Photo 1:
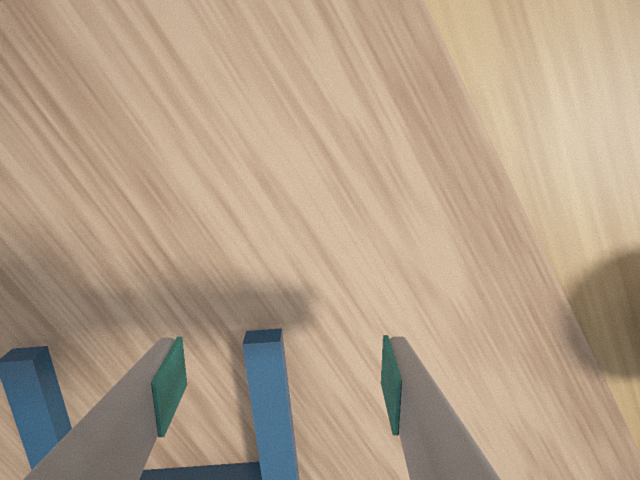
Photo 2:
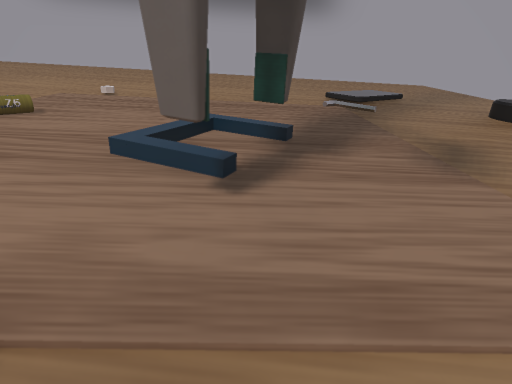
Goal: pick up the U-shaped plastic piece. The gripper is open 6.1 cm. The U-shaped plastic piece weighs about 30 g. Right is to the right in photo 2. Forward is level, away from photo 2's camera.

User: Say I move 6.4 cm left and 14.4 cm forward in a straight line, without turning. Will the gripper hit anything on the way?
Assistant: No.
